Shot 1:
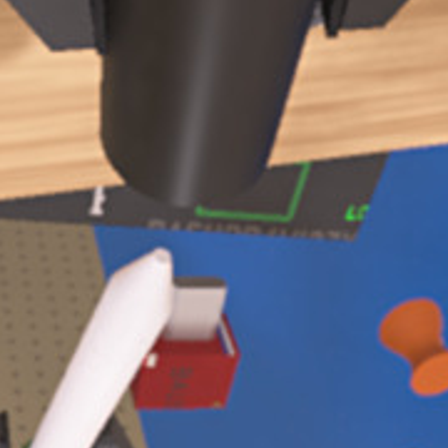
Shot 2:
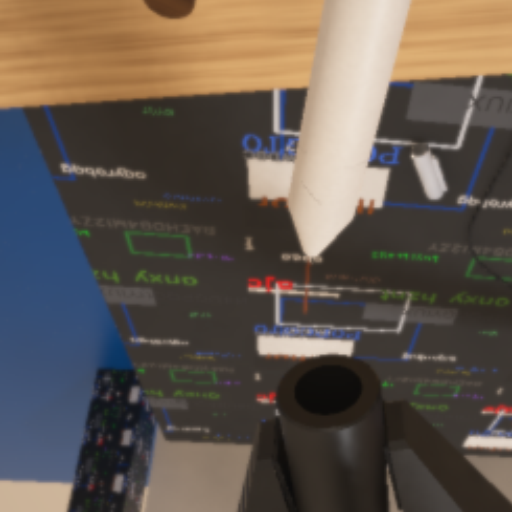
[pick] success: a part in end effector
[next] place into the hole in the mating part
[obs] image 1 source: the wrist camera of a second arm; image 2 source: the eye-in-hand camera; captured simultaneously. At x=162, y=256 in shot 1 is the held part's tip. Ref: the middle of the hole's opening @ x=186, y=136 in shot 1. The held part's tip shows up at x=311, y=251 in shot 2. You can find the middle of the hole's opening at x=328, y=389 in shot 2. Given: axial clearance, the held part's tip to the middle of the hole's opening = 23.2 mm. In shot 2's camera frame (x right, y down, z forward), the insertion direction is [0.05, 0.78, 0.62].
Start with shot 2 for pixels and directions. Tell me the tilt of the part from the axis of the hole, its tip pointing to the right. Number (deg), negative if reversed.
-15
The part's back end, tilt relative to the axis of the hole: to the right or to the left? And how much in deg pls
15 deg right
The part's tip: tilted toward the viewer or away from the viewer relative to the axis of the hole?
Away
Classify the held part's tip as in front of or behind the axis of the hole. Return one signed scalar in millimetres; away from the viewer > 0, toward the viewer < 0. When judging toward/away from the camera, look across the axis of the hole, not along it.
+2.5
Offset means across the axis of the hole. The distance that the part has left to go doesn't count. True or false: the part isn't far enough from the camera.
False
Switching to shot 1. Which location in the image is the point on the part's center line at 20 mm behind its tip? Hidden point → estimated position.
x=111, y=350
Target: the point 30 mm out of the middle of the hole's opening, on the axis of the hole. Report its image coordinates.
x=158, y=305
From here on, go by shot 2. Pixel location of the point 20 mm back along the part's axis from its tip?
x=340, y=120
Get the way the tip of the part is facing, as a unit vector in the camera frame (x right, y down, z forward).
[-0.22, 0.70, 0.68]
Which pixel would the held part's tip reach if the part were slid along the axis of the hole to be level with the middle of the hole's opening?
x=327, y=377
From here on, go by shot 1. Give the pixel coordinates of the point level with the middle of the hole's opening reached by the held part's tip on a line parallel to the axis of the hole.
x=184, y=113
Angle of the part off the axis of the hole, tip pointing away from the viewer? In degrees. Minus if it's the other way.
+10
